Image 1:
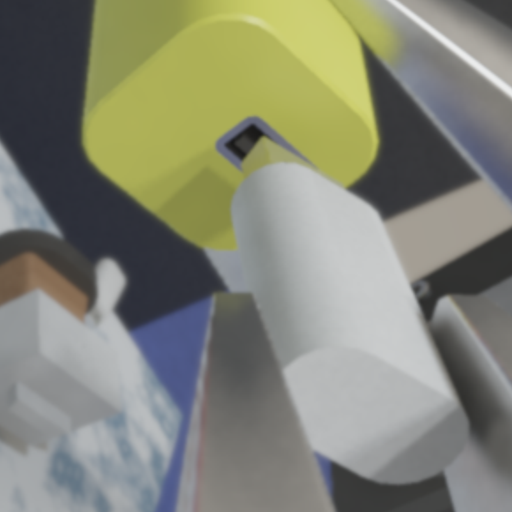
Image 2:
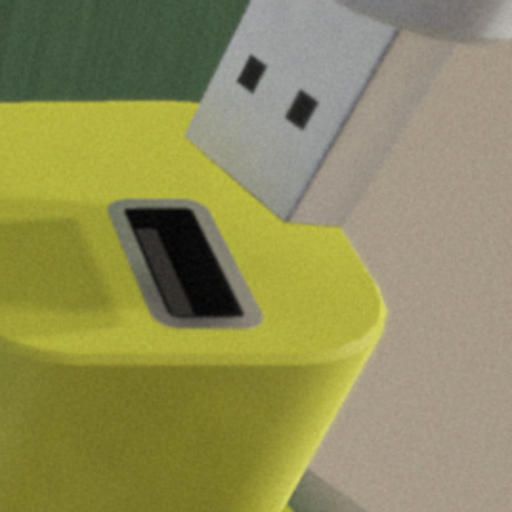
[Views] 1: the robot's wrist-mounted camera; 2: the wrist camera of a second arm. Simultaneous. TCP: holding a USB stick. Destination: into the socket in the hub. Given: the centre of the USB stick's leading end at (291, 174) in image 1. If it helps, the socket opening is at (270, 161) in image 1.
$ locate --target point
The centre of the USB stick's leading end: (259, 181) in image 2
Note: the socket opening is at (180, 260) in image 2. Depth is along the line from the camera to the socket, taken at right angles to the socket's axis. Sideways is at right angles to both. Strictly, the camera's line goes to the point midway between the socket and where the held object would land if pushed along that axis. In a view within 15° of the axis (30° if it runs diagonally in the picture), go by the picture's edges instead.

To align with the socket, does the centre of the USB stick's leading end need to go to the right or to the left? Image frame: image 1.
left
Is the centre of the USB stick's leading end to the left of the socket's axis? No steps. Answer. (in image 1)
no
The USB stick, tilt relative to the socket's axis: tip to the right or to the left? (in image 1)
left
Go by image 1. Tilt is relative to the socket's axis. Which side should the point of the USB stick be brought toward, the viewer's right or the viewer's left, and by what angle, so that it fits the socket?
The viewer's right, 4.9°
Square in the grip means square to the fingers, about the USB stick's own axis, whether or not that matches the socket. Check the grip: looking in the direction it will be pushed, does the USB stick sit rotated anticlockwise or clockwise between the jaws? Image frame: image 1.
It sits rotated clockwise between the jaws.
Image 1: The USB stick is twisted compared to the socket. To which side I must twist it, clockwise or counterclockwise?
Clockwise
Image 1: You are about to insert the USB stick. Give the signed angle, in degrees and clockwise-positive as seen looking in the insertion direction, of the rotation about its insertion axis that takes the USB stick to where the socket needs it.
+11.6°
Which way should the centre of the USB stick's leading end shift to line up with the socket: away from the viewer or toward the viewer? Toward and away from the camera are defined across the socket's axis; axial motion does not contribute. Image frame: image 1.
away
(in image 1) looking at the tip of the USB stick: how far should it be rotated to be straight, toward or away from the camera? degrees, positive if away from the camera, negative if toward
-12.4°
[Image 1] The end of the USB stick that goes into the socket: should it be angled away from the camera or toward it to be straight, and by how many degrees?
Toward the camera, 12.4°
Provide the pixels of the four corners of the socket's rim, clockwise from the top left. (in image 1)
(222, 144), (252, 121), (317, 178), (286, 199)
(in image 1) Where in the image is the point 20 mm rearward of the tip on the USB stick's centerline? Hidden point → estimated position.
(317, 254)
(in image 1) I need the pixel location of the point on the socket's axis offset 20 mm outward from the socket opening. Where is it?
(278, 269)
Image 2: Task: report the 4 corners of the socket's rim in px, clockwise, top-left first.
(121, 208), (191, 207), (246, 318), (169, 318)
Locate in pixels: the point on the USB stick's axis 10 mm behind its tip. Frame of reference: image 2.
(346, 23)
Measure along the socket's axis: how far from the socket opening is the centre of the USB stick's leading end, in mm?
5.8 mm
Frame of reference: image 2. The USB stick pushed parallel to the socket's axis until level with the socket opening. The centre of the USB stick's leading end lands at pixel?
(227, 256)
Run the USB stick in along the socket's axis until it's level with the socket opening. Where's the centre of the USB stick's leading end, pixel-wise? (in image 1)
(288, 145)
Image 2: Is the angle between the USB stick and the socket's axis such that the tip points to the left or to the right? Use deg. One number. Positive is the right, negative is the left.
-6.4
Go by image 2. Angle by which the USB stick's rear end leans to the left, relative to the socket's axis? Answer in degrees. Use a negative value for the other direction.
-6.4
